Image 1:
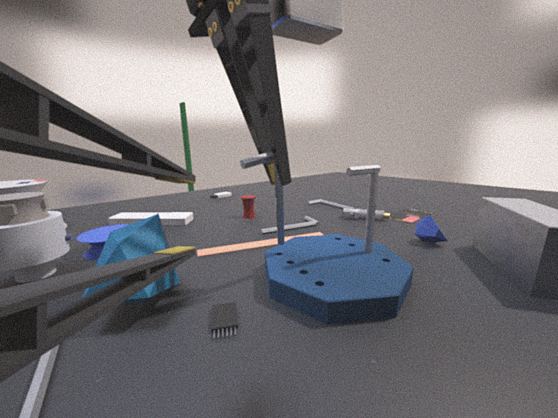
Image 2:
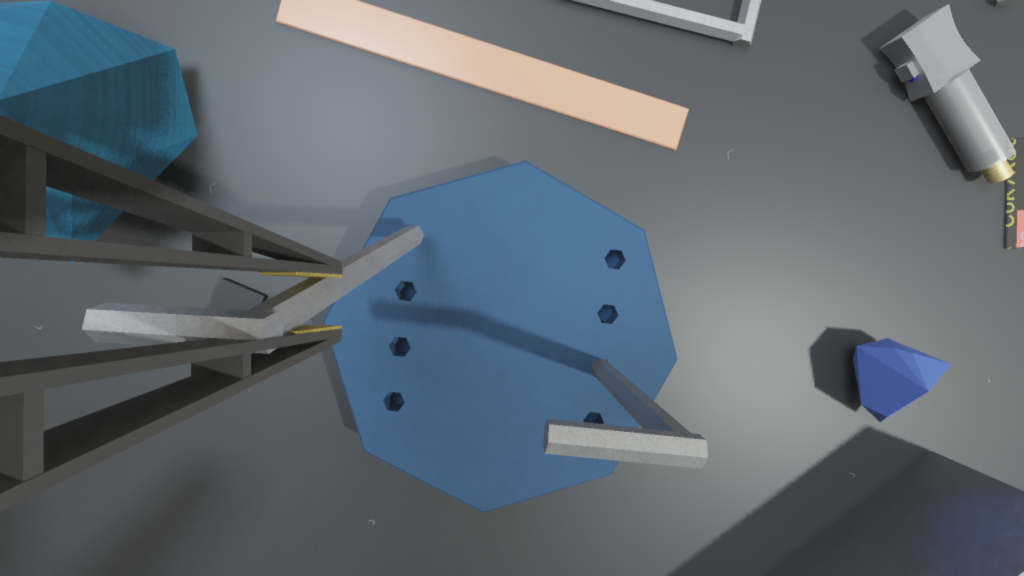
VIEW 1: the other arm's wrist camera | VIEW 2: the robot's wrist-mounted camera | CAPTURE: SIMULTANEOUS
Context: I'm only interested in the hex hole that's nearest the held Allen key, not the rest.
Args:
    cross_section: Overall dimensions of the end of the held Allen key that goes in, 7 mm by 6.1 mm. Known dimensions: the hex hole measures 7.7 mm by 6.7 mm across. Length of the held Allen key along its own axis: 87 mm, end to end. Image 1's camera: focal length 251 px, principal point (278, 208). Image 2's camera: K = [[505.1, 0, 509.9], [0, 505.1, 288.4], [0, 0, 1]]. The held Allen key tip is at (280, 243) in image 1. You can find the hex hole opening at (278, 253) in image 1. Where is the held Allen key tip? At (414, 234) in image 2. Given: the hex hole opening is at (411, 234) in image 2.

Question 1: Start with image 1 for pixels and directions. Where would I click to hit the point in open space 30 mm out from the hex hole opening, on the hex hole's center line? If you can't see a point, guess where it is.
(278, 222)
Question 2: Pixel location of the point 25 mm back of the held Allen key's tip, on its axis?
(280, 220)
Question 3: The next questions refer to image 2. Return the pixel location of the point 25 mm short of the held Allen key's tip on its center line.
(385, 252)
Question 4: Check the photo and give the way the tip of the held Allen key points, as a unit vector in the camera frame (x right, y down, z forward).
[0.15, -0.30, 0.94]
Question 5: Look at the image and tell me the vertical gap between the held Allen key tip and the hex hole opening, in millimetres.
9.8
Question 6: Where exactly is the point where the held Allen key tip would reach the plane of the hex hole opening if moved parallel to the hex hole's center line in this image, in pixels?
(418, 235)
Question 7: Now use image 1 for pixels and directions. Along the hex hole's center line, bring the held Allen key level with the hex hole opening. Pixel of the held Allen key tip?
(281, 253)
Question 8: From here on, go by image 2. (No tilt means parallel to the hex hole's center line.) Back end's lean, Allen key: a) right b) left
b
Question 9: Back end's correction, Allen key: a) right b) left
a
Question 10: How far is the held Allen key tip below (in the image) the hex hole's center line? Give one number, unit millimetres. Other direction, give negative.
+0.2
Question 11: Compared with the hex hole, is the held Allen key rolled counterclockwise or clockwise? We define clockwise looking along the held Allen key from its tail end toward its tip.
counterclockwise
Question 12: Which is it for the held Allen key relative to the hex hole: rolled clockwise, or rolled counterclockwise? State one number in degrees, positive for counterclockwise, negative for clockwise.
+6
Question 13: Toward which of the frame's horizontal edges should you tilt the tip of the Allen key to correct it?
Toward the bottom edge
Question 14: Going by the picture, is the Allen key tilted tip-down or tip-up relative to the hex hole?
tip-up
